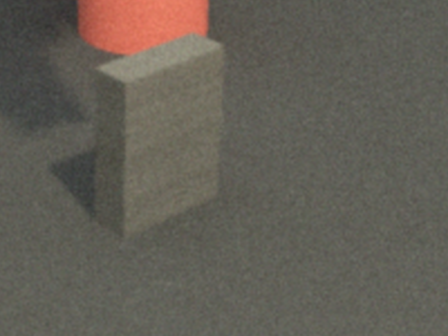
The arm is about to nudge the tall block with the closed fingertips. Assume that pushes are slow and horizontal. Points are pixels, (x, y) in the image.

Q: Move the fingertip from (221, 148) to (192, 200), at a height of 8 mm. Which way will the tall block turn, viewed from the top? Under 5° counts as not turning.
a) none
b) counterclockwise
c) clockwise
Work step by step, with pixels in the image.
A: In the image, it goes mostly down.
The center of mass is at (158, 134). Projected to the push's height, it's at (157, 193).
The push's line passes right of the center of mass.
Pushing down, right of the center of mass, turns it clockwise.
Answer: c
